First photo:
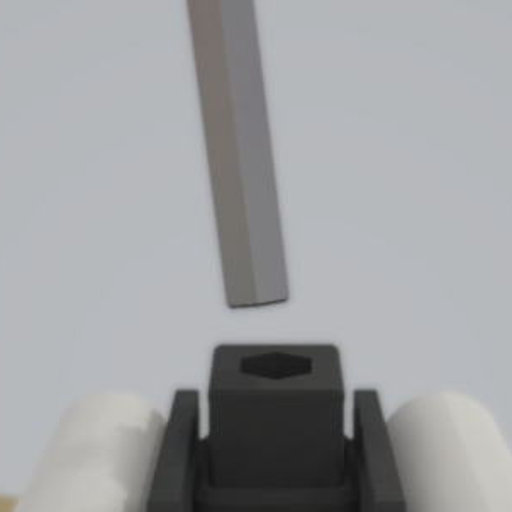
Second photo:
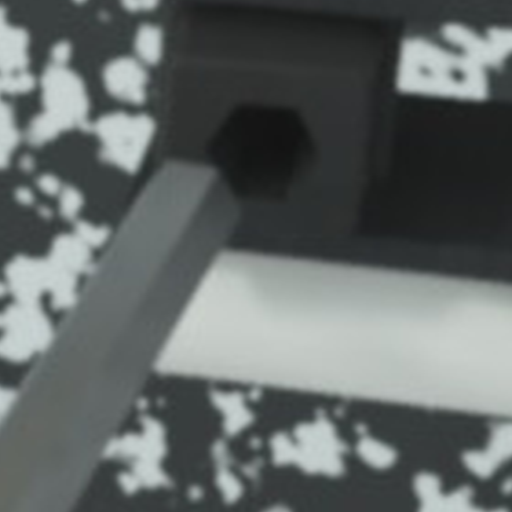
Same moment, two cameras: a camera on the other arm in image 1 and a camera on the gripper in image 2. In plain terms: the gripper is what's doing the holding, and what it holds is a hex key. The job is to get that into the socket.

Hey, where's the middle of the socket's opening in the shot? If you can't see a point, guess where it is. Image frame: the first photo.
[276, 365]

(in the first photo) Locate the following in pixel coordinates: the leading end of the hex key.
[259, 304]

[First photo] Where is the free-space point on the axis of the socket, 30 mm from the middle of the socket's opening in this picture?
[276, 3]

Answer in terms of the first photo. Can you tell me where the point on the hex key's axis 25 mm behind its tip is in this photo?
[222, 11]

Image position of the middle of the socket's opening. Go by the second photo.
[262, 152]

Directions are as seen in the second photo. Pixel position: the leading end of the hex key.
[193, 200]

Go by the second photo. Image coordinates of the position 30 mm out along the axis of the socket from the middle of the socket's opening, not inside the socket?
[213, 389]

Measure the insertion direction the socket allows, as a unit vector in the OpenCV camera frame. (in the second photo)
[0.22, -0.59, 0.78]

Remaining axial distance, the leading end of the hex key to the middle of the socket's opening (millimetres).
4.4 mm

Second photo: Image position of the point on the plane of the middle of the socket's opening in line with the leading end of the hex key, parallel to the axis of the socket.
[200, 170]

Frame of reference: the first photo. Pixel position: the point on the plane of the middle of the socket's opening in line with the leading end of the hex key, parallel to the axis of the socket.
[259, 351]

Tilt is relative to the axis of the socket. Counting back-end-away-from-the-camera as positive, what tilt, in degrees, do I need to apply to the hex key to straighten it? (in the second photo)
-8.6 degrees

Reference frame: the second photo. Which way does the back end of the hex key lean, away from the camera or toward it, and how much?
Away from the camera, 8.6 degrees.

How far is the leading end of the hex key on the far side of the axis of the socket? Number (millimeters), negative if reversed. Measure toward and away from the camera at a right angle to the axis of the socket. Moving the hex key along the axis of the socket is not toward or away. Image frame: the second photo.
2.0

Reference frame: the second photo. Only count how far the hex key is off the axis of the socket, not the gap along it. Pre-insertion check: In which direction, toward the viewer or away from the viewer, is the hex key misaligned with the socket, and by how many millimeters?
Away from the viewer, 2.0 mm

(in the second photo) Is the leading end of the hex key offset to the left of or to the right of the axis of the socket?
left

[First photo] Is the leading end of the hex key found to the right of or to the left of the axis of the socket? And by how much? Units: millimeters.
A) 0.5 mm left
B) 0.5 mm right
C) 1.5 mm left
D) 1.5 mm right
C

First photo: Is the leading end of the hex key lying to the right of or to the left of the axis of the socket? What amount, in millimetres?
left, 1.5 mm
